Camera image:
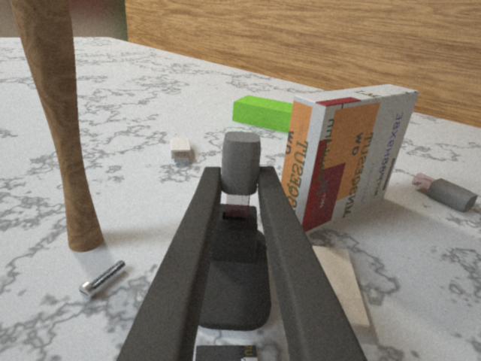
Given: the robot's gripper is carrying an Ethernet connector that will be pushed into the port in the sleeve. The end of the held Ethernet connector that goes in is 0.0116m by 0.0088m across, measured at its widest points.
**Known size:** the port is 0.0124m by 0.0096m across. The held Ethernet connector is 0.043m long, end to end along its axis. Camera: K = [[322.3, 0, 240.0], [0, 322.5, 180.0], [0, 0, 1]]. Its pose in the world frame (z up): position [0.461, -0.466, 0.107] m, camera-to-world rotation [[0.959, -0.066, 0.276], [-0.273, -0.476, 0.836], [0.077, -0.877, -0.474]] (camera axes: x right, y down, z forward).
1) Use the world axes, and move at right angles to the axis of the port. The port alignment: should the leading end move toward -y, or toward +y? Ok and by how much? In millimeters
-y, 0.6 mm
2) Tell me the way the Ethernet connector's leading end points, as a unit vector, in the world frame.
[0.01, -0.01, -1.00]
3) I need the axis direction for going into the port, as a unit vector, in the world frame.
[0.00, 0.00, -1.00]
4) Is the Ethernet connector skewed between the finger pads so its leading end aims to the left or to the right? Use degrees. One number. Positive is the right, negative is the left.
-4
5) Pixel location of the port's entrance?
[234, 216]
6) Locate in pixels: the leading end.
[236, 213]
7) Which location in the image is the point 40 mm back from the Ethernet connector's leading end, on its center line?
[242, 141]
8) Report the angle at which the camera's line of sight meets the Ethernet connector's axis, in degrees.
56°
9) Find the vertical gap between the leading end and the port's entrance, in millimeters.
1.3 mm
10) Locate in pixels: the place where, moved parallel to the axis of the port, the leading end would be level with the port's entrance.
[236, 215]
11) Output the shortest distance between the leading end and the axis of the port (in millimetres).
1.6 mm
